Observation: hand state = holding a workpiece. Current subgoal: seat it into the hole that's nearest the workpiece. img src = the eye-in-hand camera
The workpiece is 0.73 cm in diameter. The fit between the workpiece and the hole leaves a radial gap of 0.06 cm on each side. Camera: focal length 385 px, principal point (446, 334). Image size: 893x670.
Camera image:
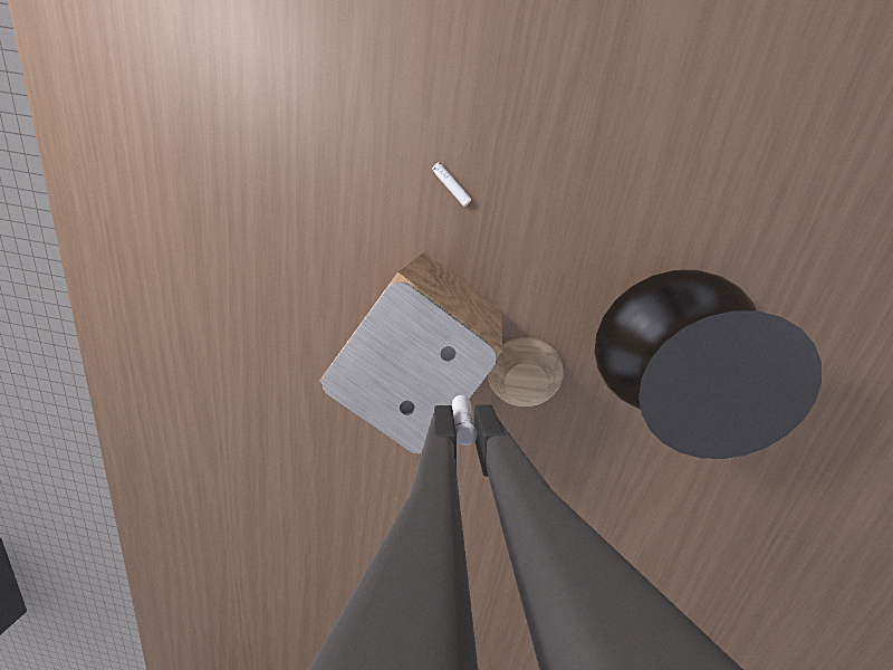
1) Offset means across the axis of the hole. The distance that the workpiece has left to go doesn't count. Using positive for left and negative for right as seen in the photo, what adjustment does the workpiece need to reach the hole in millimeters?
+3.2 mm
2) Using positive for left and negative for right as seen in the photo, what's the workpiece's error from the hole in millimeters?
-3.2 mm
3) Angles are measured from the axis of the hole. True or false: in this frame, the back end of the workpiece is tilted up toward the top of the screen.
True
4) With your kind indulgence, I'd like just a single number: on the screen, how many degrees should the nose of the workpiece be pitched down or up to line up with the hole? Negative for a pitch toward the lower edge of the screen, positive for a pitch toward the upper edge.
+2°
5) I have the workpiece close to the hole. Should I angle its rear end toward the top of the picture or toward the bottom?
Bottom
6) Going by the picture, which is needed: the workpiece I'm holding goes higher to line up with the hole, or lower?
higher
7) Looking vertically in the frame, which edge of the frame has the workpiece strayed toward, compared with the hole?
The bottom edge
